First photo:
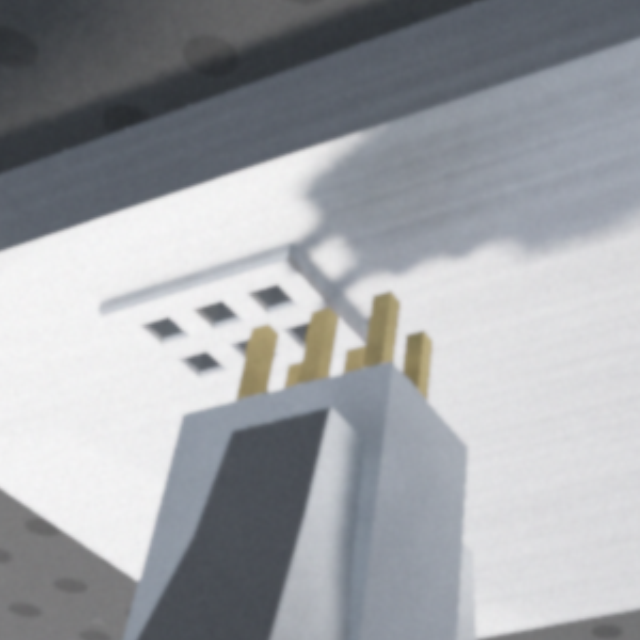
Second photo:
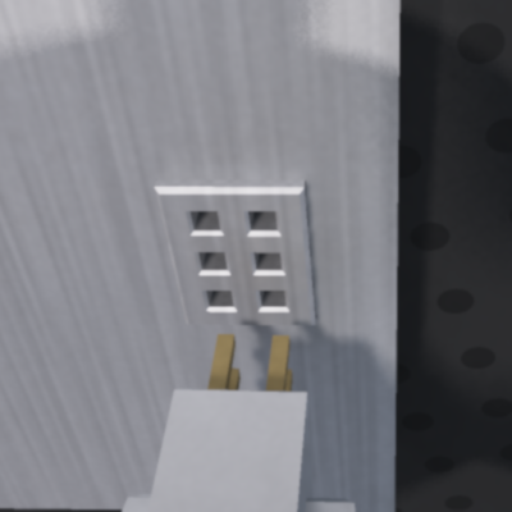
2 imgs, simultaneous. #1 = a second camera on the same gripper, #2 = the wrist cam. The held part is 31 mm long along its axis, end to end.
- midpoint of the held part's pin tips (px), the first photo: (342, 334)
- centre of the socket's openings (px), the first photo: (236, 332)
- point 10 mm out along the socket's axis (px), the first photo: (209, 446)
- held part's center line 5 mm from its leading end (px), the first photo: (333, 393)
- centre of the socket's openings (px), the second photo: (240, 263)
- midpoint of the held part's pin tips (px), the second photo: (258, 373)
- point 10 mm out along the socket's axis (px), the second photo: (225, 350)
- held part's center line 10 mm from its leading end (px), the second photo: (245, 465)
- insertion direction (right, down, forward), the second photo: [0.02, -0.67, 0.74]
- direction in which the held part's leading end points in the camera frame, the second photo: [0.02, -0.67, 0.74]
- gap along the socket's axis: 4.0 mm
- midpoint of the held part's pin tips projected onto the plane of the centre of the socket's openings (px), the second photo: (262, 341)
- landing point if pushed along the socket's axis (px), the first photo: (349, 290)
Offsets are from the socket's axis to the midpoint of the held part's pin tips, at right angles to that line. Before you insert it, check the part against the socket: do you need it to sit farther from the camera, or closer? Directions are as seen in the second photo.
Closer
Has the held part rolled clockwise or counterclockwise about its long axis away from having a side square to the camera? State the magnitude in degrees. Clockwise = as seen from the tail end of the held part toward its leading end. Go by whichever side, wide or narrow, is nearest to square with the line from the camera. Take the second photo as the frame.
counterclockwise, 9°
